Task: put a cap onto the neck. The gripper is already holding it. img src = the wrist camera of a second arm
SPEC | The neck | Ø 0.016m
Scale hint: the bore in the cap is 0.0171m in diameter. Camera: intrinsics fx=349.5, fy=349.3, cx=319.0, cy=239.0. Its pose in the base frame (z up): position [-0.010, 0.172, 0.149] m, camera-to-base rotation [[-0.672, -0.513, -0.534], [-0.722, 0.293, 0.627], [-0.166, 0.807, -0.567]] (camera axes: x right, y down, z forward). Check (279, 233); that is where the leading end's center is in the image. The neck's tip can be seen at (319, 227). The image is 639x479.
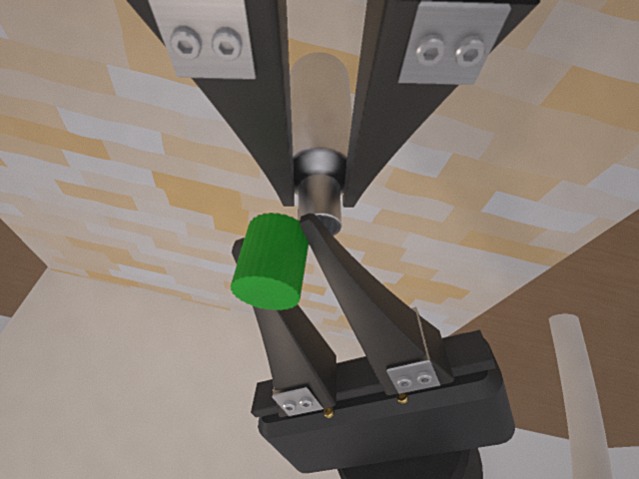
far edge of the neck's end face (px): (318, 239)
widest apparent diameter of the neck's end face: 45 px
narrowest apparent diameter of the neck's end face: 25 px
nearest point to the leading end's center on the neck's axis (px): (319, 234)
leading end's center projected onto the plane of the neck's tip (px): (279, 226)
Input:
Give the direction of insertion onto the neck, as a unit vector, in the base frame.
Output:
[0.15, 0.09, -0.98]
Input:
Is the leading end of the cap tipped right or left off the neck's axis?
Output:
right
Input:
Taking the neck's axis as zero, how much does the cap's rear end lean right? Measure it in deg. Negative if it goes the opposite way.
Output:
-7
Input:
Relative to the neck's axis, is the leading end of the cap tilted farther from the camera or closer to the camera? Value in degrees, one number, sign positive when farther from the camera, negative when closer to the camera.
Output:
3
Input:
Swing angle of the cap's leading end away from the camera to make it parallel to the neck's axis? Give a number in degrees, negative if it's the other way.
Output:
-3
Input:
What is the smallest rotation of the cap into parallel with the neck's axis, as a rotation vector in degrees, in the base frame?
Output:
[2, -7, 0]
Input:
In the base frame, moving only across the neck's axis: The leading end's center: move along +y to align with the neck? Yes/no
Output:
no
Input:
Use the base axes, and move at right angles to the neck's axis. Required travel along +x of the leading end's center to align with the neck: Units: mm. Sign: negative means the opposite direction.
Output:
-10.1
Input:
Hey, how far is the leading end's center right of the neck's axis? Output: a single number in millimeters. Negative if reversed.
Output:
-14.1
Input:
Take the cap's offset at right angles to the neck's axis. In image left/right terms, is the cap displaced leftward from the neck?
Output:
Yes
